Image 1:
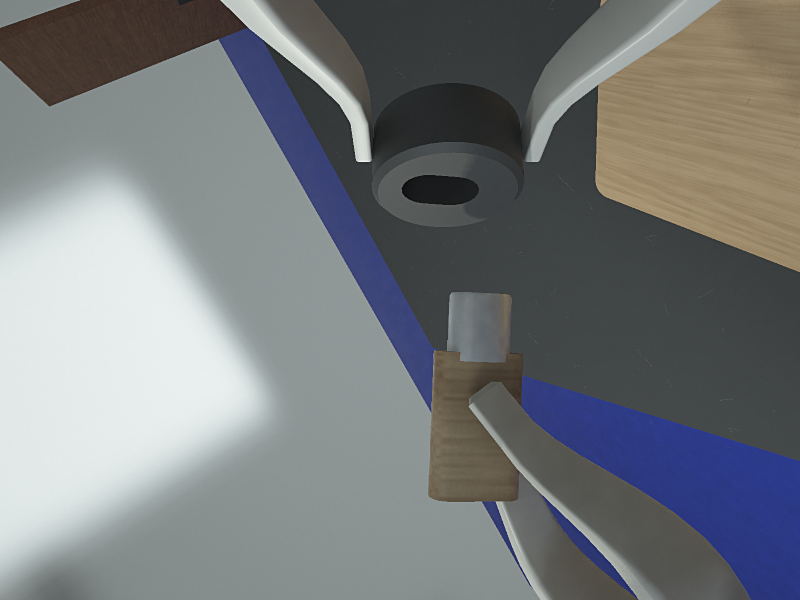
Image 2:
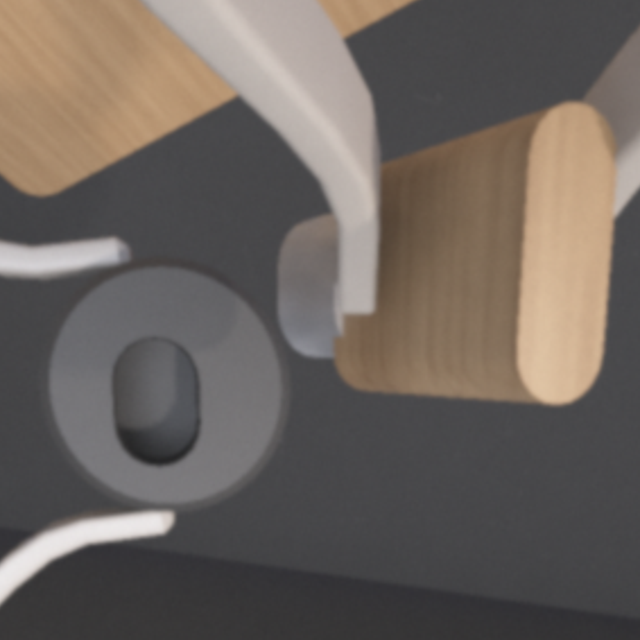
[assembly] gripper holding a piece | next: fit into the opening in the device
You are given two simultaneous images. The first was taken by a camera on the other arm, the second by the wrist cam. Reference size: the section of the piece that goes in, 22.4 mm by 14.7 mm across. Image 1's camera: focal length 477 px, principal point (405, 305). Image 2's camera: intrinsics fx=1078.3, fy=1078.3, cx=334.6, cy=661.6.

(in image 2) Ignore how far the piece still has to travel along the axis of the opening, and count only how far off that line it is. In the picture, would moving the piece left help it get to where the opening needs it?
Yes

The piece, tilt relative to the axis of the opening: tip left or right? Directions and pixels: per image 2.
left

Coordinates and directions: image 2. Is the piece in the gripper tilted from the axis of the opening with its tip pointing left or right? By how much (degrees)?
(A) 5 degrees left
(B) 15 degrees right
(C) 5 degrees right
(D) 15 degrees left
D

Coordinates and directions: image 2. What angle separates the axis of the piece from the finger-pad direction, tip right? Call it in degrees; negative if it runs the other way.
-26

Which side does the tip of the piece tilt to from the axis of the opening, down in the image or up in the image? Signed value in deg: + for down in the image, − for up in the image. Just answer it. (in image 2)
0

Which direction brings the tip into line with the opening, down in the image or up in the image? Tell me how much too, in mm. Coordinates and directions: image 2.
19.6 mm down

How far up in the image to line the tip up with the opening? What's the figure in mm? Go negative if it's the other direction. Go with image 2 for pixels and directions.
-19.6
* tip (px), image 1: (480, 294)
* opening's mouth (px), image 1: (440, 190)
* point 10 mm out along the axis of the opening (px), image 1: (440, 219)
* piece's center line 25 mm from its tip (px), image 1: (478, 364)
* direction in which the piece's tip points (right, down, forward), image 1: [0.04, -1.00, 0.05]
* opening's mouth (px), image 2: (156, 402)
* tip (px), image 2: (316, 289)
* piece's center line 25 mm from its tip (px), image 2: (382, 281)
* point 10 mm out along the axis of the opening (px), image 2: (157, 405)
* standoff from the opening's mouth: 23.9 mm
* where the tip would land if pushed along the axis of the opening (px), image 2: (298, 297)
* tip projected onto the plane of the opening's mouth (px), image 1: (478, 233)

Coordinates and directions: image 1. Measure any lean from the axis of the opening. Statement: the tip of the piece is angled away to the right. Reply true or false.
true

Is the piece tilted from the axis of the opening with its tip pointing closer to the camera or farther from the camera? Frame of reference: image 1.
closer

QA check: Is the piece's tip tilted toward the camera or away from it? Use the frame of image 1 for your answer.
The tip is tilted 15° toward the camera.
